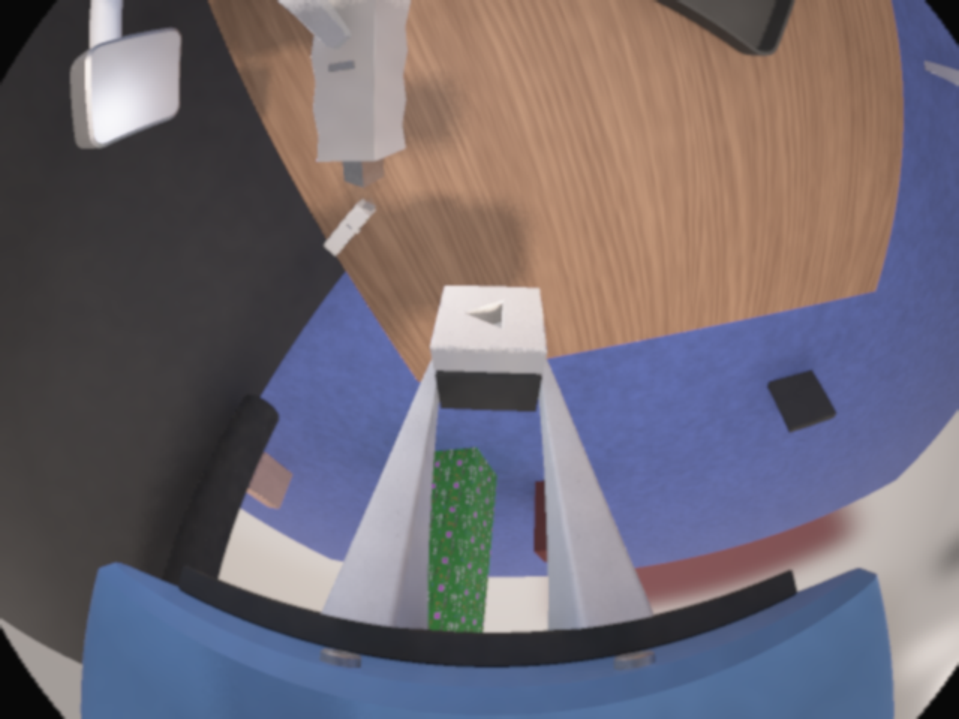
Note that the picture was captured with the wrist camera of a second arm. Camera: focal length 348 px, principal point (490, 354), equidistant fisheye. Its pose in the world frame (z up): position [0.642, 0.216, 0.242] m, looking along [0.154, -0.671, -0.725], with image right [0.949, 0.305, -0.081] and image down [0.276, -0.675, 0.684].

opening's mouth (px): (490, 313)
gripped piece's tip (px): (363, 181)
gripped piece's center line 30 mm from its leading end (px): (360, 43)
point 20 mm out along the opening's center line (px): (491, 234)
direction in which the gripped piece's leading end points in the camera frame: [-0.08, 0.72, 0.69]
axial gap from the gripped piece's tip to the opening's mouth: 29.9 mm
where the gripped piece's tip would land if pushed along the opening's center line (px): (385, 293)
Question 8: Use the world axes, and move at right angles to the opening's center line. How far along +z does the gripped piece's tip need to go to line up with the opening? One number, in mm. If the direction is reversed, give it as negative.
6.1
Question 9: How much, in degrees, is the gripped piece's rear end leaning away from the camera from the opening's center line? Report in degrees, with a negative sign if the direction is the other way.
1
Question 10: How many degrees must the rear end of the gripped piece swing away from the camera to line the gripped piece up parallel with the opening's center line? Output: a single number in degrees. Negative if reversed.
-1
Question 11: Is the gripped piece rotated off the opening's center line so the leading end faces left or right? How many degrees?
left, 5°
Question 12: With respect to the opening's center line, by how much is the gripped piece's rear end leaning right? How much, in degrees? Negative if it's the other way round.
5
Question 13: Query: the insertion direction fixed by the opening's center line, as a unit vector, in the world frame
[0.30, -0.95, -0.04]
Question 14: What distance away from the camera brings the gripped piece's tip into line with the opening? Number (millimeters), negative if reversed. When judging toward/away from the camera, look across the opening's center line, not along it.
-13.4
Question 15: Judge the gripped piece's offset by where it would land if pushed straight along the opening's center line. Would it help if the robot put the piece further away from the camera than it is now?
No
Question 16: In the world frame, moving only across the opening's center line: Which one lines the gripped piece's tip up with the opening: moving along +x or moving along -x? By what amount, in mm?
+x, 26.4 mm
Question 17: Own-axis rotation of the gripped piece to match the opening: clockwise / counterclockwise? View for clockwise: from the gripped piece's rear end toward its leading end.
counterclockwise
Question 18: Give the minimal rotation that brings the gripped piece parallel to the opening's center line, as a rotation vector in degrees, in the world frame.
[2, 1, 4]
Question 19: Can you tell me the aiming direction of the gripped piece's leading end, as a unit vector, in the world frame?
[0.23, -0.97, 0.00]
